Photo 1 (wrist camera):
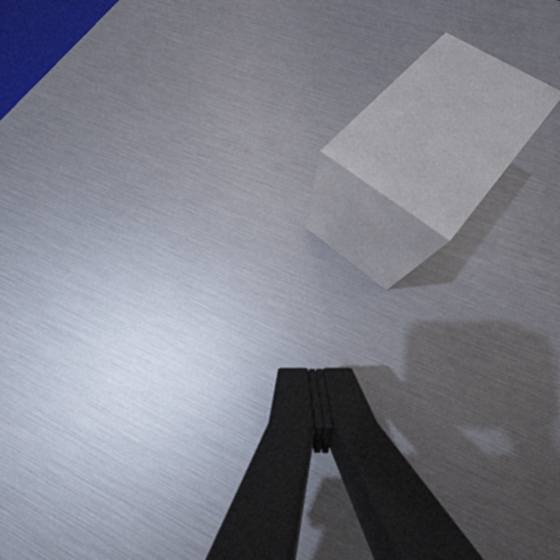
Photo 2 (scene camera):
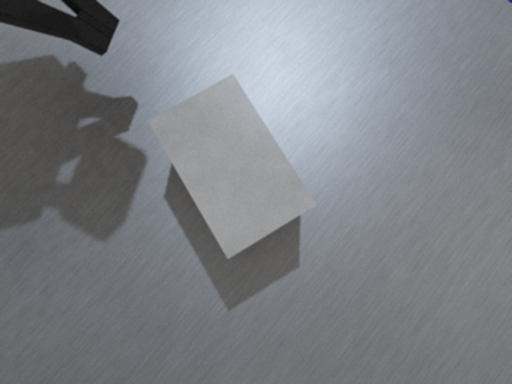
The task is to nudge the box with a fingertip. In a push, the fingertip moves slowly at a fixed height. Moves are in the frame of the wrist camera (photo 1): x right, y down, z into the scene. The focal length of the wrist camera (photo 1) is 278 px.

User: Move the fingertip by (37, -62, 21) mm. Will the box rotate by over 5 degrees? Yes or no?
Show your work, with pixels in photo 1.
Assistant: The push goes from (314, 380) to (407, 191).
In photo 1, it goes mostly up.
The center of mass is at (413, 172). Projected to the push's height, it's at (436, 137).
The push's line passes through the center of mass.
Pushing up, through the center of mass, slides it with almost no turn.
Answer: No

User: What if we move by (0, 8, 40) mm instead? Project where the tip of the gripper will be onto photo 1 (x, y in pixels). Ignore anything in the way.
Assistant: (303, 366)

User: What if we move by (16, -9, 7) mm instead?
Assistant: (362, 345)

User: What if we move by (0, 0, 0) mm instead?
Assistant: (313, 380)
